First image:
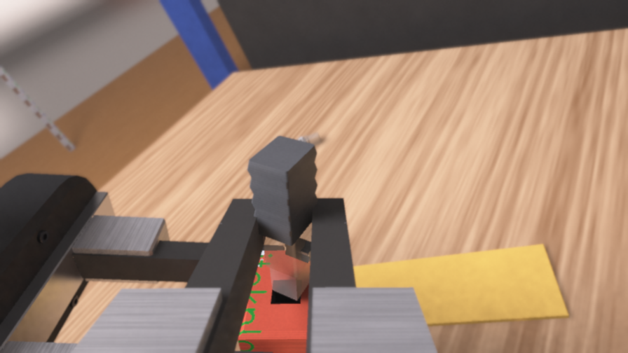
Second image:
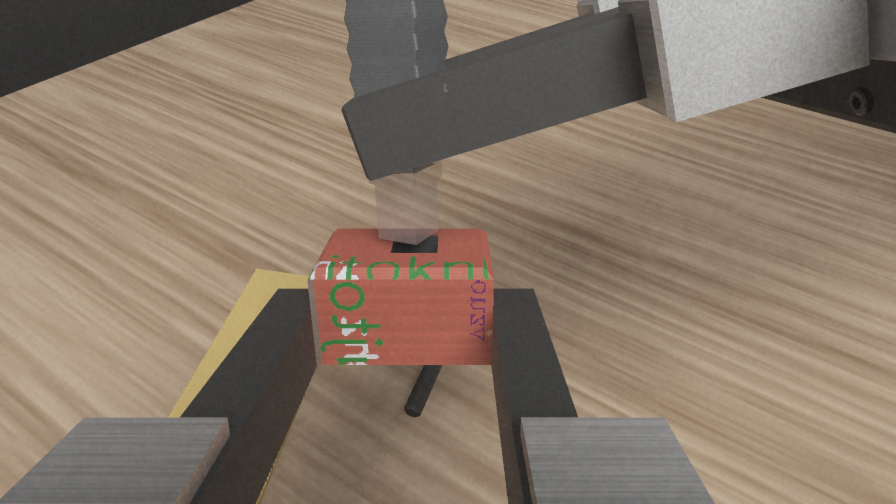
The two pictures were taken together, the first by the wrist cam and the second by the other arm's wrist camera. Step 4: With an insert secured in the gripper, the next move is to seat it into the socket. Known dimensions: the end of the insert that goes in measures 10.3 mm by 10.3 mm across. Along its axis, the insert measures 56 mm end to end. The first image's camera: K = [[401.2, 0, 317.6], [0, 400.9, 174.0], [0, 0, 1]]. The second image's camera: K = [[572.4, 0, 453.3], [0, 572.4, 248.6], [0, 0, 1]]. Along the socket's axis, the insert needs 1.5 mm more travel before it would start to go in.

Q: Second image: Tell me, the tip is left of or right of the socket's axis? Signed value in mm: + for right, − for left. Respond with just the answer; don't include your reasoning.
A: -1.4
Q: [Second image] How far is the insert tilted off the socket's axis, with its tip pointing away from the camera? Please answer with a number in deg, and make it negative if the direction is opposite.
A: -1
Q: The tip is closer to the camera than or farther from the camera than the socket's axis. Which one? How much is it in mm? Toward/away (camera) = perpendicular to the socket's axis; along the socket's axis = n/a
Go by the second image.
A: 2.1 mm farther
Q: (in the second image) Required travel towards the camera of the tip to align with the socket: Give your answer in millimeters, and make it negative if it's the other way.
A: +2.1
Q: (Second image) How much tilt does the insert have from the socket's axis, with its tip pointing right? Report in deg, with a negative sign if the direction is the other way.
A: +1
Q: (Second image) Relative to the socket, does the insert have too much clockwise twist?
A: Yes.
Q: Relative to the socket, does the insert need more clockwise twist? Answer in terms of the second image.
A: No.
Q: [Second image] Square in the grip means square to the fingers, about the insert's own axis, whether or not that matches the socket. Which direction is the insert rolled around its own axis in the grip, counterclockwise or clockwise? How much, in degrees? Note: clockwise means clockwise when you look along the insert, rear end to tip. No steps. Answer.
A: 27° clockwise
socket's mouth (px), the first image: [286, 291]
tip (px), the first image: [292, 285]
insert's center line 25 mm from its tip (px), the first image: [288, 234]
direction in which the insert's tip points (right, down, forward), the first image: [0.01, 0.82, 0.57]
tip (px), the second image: [409, 234]
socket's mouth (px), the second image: [415, 243]
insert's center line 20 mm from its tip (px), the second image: [404, 150]
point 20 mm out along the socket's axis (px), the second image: [413, 159]
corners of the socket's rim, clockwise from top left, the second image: [394, 235], [438, 235], [437, 252], [390, 252]
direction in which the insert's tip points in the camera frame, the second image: [0.03, 0.93, 0.38]
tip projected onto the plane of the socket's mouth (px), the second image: [409, 240]
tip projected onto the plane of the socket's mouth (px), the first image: [292, 288]
